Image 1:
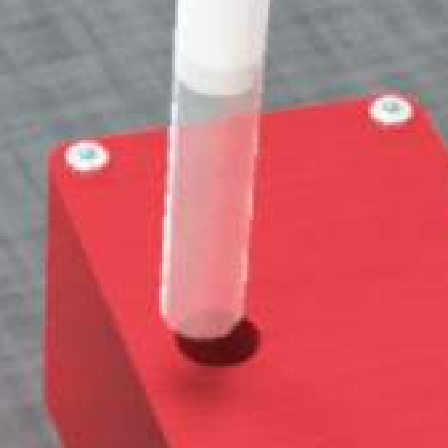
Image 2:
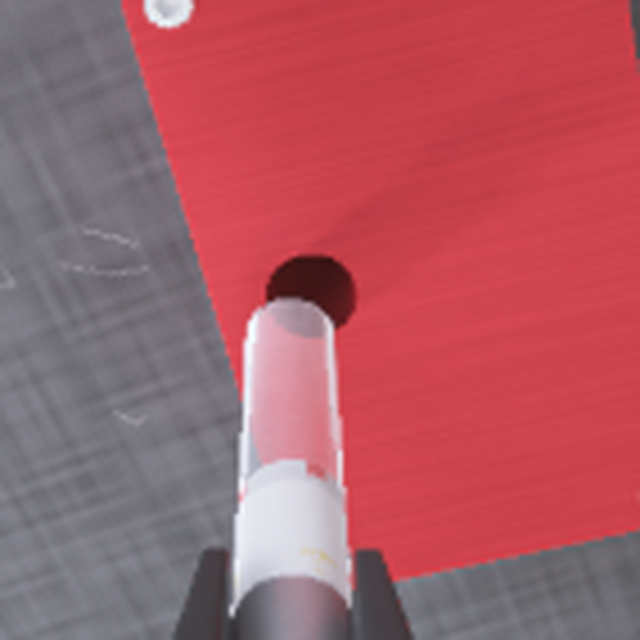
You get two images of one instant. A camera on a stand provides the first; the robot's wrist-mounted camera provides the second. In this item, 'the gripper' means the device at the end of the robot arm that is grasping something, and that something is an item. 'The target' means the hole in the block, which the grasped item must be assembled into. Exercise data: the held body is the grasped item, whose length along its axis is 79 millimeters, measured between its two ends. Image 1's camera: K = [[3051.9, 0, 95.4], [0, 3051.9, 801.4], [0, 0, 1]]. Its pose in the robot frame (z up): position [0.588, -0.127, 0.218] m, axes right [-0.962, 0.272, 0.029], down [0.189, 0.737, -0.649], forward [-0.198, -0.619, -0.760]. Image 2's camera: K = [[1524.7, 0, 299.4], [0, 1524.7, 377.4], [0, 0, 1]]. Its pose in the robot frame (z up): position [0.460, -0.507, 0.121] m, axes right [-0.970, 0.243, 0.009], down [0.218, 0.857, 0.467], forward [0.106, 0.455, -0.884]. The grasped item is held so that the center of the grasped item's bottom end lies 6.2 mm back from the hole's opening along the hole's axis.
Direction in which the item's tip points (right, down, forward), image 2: [-0.01, -0.47, 0.88]
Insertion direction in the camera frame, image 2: [-0.01, -0.47, 0.88]
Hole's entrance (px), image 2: (311, 296)
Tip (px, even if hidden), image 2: (290, 334)
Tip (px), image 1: (201, 314)
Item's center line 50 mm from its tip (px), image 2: (292, 564)
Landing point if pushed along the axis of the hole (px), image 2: (290, 313)
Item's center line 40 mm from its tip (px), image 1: (218, 66)
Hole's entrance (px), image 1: (217, 338)

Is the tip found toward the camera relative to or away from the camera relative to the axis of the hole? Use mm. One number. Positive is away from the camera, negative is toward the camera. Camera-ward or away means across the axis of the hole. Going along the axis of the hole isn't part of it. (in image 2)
2

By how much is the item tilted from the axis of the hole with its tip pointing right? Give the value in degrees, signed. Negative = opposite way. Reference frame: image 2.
0.0
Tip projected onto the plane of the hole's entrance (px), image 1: (198, 349)

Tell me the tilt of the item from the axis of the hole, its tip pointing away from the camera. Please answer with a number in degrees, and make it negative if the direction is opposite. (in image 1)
0.0

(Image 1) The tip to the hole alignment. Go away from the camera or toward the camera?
Away

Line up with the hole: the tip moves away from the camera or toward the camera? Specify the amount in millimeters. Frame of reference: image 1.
Away, 3 mm
